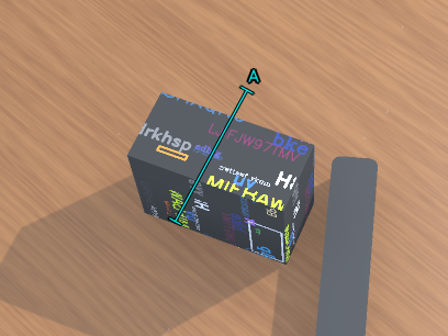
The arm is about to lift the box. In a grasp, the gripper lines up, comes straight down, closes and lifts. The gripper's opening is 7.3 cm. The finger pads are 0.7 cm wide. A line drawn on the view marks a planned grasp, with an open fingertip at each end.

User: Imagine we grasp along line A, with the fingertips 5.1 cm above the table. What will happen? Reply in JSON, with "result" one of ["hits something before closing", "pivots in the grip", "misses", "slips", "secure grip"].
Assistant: {"result": "secure grip"}
